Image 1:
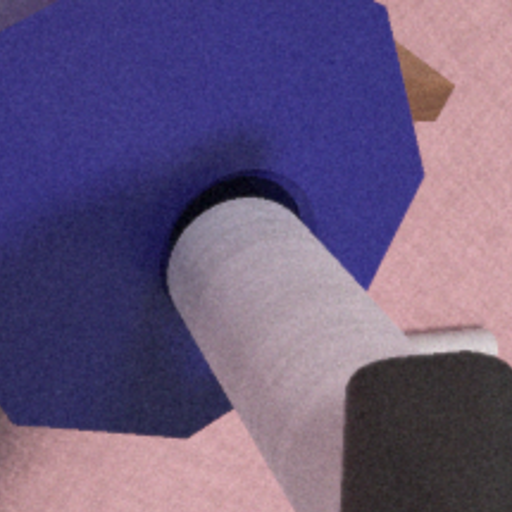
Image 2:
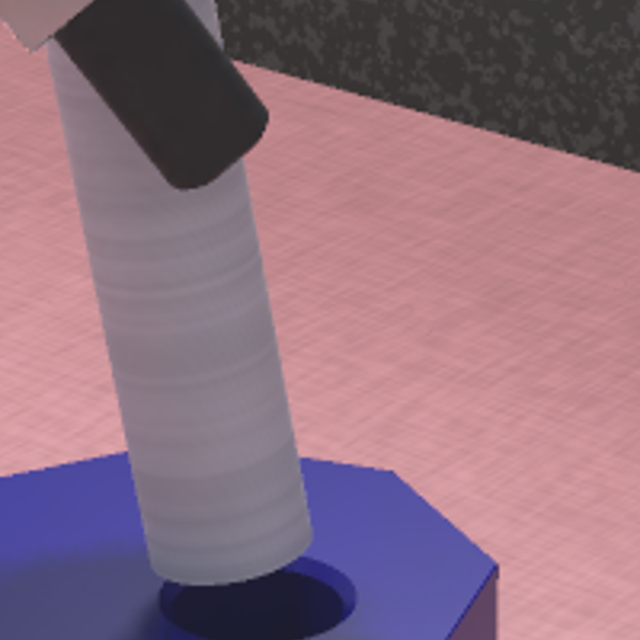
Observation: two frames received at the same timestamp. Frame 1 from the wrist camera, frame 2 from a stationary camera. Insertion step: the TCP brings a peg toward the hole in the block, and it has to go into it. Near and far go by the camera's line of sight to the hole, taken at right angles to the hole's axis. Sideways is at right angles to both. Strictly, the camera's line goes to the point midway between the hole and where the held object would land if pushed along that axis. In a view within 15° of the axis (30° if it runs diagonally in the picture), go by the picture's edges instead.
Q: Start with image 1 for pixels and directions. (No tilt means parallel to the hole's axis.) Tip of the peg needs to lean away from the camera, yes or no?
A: No
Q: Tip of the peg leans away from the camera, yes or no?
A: Yes
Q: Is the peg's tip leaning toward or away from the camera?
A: It's leaning away from the camera.
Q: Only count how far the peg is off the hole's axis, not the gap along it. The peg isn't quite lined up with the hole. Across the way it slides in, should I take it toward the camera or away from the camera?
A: away
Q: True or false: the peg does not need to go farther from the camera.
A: False
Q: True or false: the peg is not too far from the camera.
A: True
